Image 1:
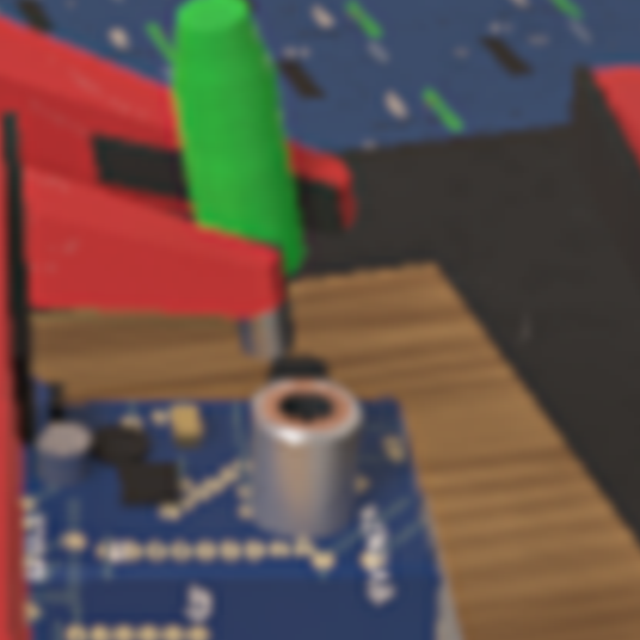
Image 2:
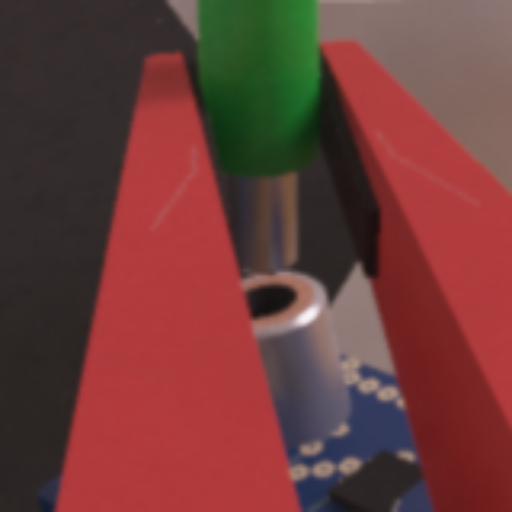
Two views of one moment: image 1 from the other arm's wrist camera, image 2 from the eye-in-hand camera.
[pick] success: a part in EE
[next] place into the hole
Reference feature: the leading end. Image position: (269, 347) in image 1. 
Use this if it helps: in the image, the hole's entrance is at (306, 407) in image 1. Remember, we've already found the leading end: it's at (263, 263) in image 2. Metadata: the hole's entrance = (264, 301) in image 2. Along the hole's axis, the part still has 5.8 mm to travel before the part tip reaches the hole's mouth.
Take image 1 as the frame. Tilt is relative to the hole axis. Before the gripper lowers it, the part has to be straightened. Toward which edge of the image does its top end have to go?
Right

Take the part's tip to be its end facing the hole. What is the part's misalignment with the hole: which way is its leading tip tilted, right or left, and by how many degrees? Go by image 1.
Right, 9 degrees

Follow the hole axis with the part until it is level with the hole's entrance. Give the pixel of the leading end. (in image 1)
(267, 397)

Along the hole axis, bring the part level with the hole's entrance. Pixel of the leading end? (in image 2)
(278, 321)

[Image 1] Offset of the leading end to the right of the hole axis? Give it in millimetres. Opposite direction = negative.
-3.8

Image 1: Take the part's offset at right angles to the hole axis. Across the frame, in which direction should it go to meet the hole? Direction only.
right

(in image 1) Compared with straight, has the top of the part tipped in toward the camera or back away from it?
It has tipped 7 degrees in toward the camera.

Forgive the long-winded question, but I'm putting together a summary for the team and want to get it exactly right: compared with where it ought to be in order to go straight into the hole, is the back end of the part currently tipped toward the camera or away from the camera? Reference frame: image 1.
Toward

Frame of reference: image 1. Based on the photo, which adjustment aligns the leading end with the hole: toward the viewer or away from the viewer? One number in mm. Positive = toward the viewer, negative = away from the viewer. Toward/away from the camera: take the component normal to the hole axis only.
1.3

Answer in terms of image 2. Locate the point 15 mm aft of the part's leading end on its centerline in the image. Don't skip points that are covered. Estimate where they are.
(260, 105)

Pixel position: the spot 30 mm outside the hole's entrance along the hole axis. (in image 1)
(320, 132)

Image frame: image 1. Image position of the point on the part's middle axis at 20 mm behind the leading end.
(240, 178)

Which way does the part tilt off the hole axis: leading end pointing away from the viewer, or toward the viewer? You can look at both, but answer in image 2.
Away

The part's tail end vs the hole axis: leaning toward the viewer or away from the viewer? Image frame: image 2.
Toward
